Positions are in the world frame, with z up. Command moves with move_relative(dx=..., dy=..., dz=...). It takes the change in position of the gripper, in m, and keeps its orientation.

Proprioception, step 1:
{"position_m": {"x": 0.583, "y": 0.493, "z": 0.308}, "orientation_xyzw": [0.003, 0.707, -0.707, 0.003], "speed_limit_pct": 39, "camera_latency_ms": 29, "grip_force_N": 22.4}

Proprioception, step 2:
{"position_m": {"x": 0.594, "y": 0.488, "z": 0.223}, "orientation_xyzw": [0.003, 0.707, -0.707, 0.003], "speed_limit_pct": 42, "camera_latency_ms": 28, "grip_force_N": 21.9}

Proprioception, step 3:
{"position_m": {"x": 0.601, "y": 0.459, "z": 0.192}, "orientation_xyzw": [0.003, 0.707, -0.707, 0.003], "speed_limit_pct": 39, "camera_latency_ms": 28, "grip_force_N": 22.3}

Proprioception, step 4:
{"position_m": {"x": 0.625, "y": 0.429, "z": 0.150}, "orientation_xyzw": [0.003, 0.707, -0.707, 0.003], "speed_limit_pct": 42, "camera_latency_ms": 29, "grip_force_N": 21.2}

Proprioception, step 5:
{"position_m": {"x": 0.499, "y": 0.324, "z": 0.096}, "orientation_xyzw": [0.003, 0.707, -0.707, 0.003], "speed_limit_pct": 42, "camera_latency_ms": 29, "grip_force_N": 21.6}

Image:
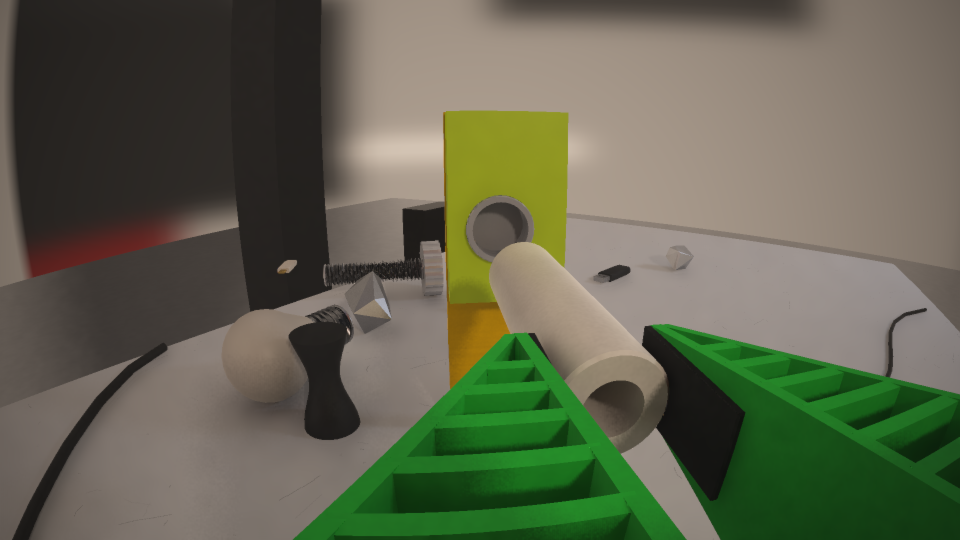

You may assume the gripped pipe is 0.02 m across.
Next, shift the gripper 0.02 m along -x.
move_relative(dx=-0.020, dy=0.000, dz=0.000)
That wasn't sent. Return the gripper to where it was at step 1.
move_relative(dx=0.084, dy=0.169, dz=0.212)
